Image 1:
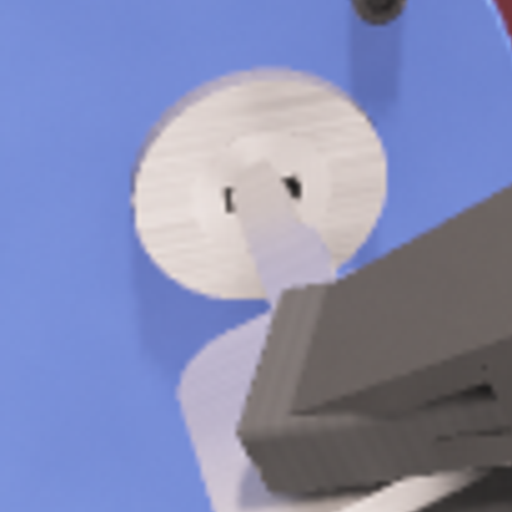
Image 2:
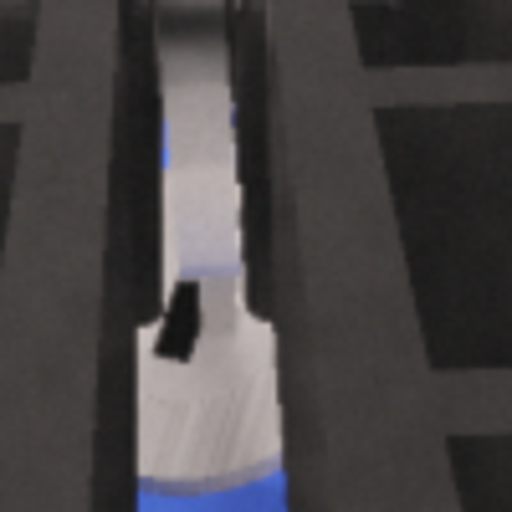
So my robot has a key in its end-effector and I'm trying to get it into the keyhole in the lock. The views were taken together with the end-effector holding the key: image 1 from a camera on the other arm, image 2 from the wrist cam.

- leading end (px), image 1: [260, 172]
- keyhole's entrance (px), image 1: [262, 193]
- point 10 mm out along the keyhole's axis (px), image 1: [287, 258]
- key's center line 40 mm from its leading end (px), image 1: [375, 458]
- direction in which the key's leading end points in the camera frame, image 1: [-0.31, -0.61, 0.73]
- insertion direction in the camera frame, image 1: [-0.31, -0.61, 0.73]
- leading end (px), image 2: [220, 321]
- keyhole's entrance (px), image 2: [185, 314]
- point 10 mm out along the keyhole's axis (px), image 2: [175, 222]
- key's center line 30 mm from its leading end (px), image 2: [197, 18]
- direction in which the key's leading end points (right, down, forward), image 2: [0.03, 0.72, 0.70]
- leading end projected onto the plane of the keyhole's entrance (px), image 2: [220, 322]
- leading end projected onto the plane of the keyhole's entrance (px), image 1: [260, 171]
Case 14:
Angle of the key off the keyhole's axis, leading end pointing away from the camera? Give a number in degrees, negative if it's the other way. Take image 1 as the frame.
0
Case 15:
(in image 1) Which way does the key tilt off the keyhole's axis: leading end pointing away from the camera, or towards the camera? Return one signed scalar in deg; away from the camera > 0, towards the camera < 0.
0
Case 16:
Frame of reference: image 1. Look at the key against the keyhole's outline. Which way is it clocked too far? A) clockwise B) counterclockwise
B
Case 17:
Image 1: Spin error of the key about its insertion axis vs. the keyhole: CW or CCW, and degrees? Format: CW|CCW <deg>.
CCW 18
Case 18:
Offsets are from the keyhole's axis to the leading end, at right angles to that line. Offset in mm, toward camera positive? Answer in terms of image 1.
2.3 mm
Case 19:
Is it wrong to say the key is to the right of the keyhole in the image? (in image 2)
No
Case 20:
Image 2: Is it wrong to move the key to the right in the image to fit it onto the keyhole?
Yes
